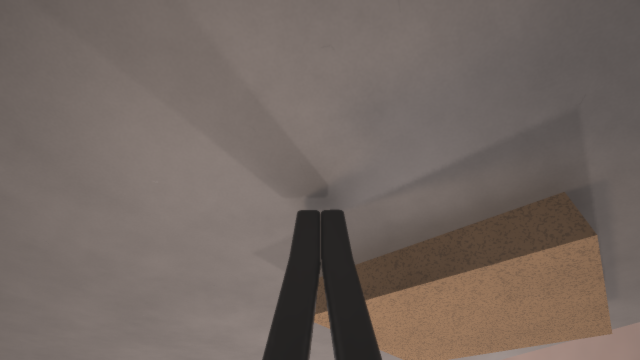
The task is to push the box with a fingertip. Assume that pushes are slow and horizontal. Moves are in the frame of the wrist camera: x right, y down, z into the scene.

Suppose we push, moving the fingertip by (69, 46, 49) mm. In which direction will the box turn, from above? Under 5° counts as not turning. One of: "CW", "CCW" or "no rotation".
no rotation

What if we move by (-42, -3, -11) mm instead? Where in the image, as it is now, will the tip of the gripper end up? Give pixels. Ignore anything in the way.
(211, 212)

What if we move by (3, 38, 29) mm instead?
(326, 283)

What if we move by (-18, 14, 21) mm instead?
(283, 239)
